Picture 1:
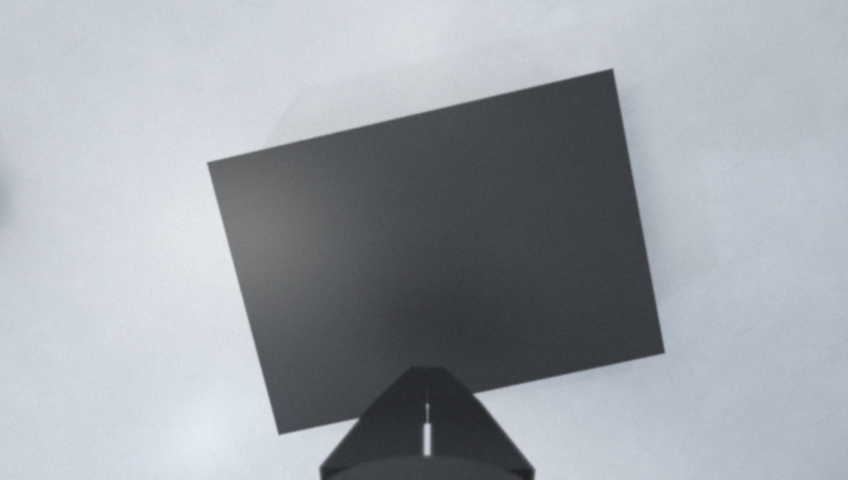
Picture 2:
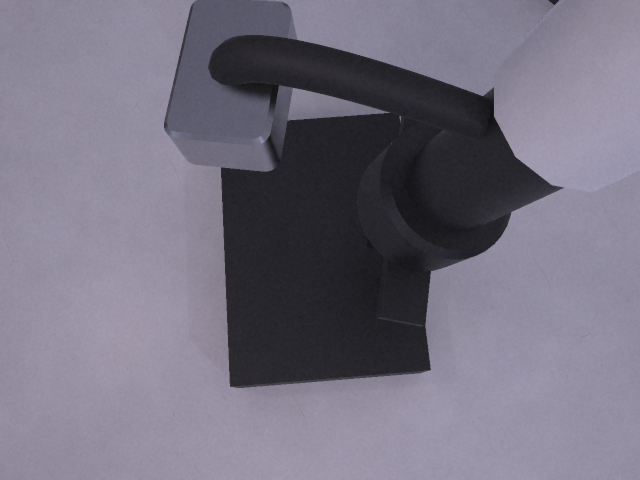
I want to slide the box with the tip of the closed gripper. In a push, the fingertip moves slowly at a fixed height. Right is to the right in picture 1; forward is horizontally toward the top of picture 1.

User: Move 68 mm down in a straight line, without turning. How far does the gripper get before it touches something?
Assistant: About 47 mm
